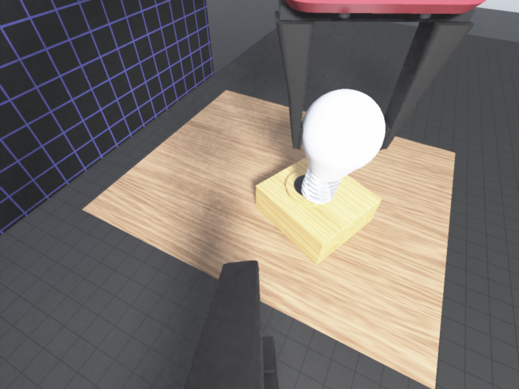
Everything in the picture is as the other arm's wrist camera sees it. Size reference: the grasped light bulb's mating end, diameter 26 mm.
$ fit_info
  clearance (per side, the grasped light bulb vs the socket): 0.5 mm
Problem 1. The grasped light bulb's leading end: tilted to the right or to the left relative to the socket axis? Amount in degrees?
7° left

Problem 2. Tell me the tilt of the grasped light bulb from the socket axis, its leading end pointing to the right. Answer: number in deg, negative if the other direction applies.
-7

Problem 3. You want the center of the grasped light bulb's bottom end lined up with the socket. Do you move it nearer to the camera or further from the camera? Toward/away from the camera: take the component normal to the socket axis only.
further

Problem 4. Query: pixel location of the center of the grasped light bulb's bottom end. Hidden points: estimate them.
(316, 192)

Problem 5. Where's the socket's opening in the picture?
(309, 185)

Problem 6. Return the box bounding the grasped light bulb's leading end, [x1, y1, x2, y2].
[301, 181, 331, 203]

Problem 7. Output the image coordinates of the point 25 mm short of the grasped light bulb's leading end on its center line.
(326, 168)

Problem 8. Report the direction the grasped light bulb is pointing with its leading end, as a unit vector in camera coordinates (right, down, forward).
[-0.13, 0.67, 0.74]

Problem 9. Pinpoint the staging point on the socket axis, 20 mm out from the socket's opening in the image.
(312, 168)

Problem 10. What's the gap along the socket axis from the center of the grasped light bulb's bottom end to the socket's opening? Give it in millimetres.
11.7 mm

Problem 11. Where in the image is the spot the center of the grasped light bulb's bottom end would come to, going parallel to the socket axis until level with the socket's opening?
(314, 202)

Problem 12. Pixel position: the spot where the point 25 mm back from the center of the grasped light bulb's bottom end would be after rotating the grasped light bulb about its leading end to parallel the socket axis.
(322, 168)
